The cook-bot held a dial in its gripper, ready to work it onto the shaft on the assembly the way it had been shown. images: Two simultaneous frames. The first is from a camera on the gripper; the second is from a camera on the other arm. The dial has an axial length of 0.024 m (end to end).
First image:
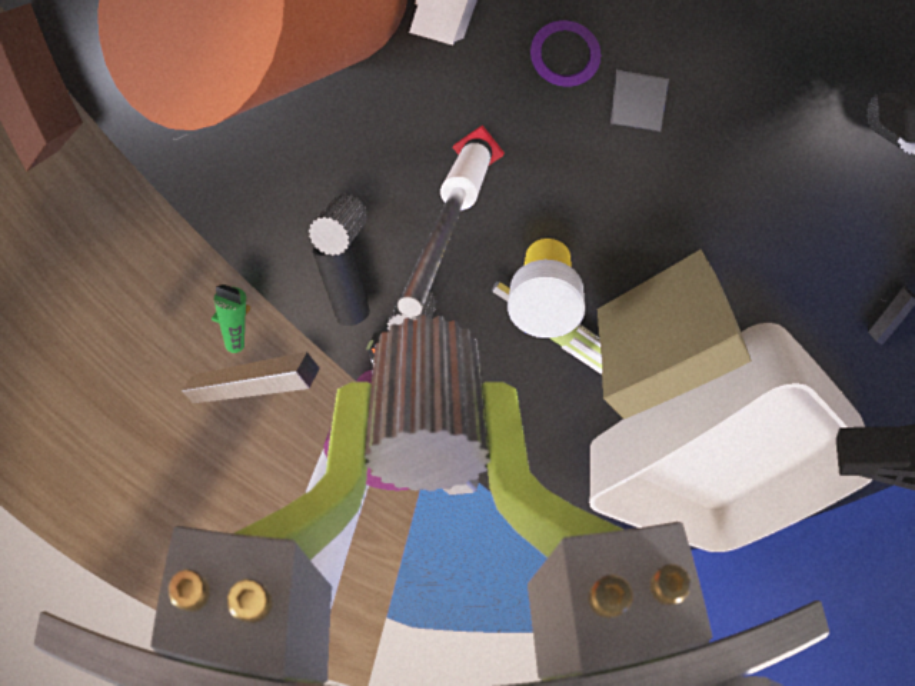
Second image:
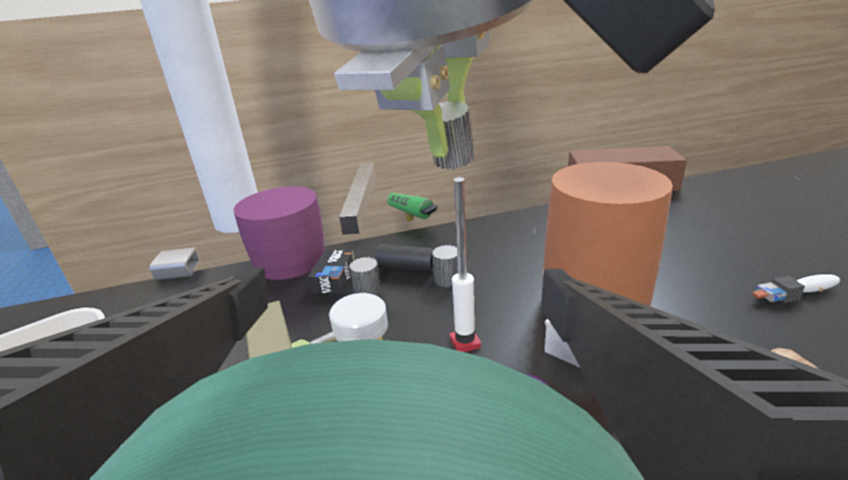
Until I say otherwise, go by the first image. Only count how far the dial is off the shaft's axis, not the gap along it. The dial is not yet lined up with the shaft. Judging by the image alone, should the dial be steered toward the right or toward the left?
Toward the left

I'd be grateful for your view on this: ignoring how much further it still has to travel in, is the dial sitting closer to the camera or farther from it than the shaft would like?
closer

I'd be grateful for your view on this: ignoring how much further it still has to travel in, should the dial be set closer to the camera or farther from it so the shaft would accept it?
farther

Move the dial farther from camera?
Yes

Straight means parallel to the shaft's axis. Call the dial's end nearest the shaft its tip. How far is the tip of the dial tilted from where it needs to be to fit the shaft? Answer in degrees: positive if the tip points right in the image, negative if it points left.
-13°

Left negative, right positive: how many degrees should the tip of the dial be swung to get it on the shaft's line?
13°
